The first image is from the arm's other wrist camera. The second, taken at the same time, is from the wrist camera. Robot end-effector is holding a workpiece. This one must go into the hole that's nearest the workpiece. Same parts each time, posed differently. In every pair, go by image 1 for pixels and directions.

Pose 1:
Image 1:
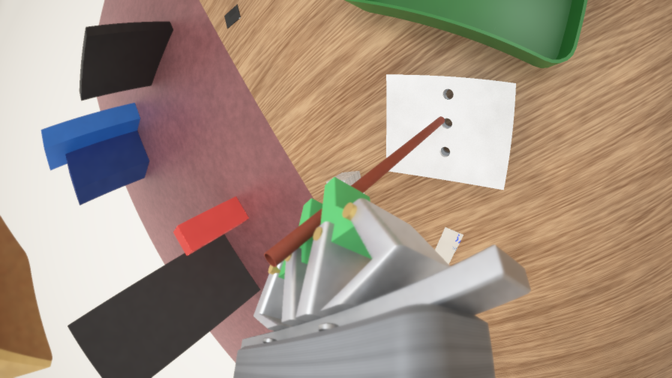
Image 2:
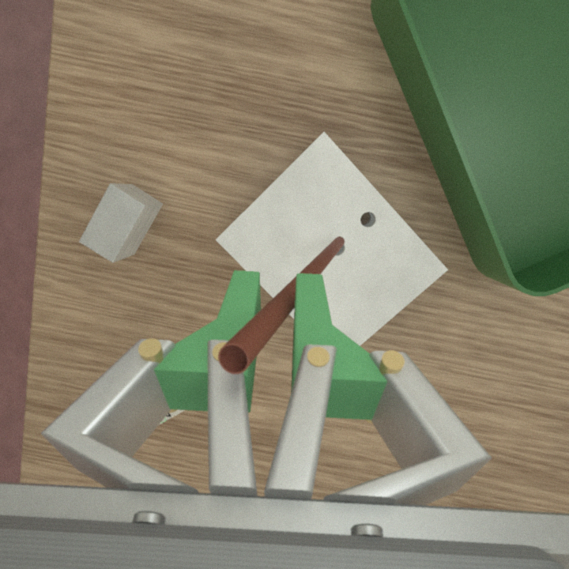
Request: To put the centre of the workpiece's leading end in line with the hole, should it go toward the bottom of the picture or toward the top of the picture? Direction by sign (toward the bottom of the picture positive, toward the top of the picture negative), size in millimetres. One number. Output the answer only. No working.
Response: 3.4
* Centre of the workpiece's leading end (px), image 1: [441, 120]
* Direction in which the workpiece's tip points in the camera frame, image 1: [0.60, -0.47, 0.65]

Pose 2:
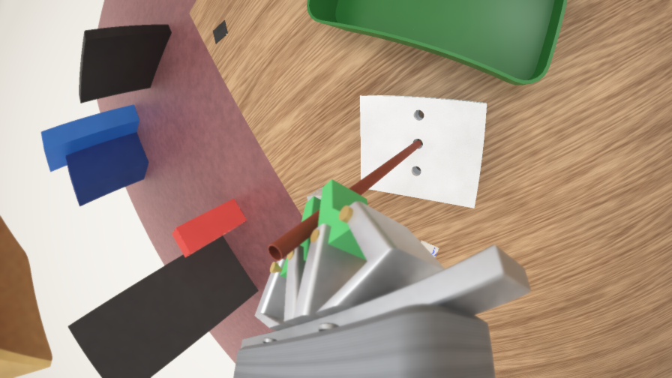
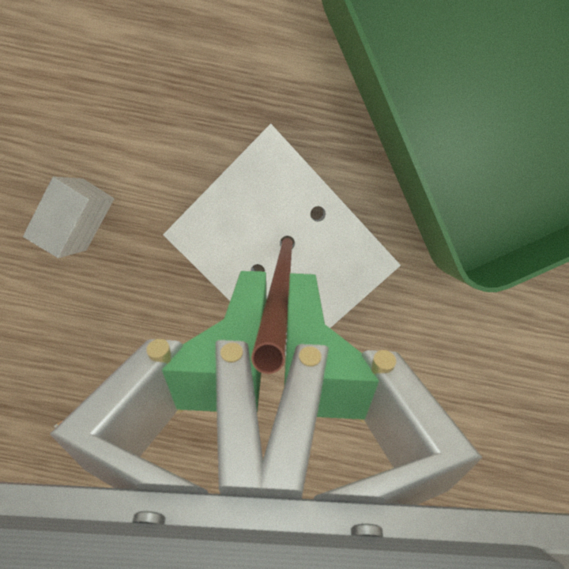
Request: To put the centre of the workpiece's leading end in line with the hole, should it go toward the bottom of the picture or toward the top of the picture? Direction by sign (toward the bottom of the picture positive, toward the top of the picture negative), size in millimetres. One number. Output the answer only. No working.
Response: 0.0
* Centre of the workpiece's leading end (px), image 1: [417, 144]
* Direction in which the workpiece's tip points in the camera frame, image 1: [0.50, -0.35, 0.79]

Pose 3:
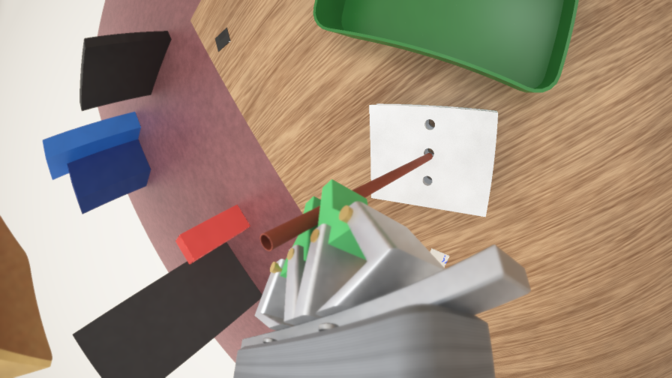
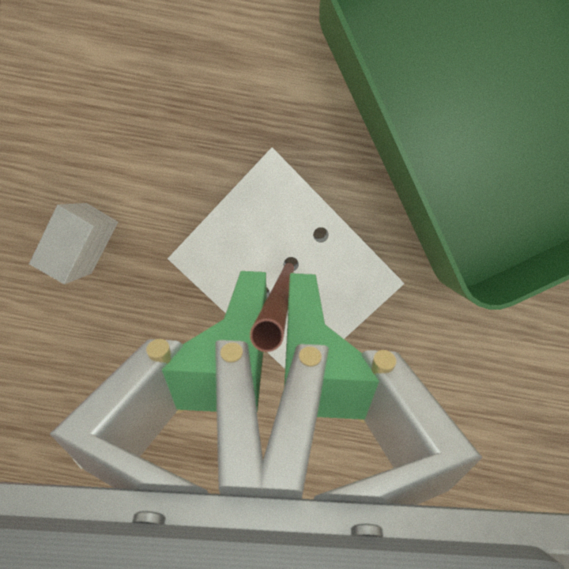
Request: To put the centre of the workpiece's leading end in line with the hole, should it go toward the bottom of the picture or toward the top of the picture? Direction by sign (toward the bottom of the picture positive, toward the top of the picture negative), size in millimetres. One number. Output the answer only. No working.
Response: -2.3
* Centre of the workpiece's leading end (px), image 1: [429, 156]
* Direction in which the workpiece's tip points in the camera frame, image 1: [0.57, -0.27, 0.78]

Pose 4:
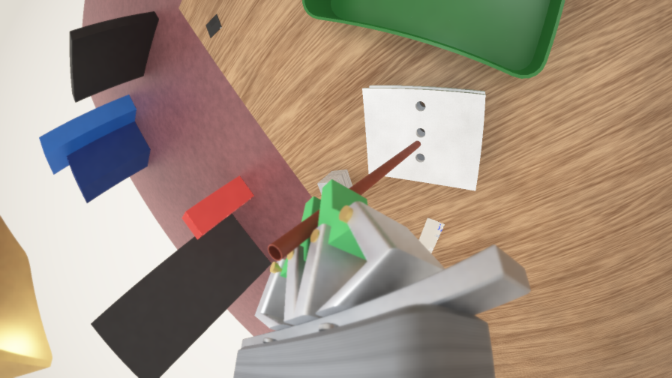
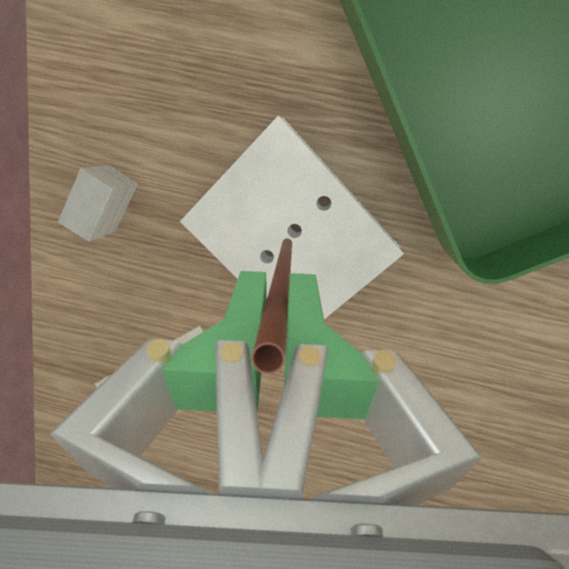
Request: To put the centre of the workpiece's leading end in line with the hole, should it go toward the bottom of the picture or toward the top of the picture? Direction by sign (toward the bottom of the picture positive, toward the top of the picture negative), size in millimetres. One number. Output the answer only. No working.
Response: -4.4
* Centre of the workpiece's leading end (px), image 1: [417, 144]
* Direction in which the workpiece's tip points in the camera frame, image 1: [0.50, -0.35, 0.79]
